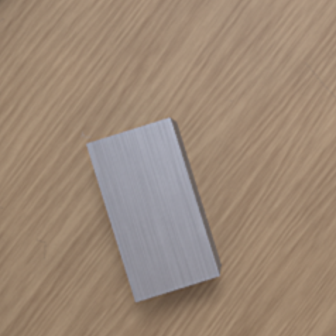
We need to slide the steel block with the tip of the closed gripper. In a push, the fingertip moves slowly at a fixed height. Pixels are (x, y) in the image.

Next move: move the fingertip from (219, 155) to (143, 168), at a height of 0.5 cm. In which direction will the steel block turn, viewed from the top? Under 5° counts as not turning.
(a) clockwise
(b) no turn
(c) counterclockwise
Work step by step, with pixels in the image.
In the image, it goes mostly left.
The center of mass is at (157, 207).
The push's line passes above the center of mass.
Pushing left, above the center of mass, turns it counterclockwise.
Answer: c
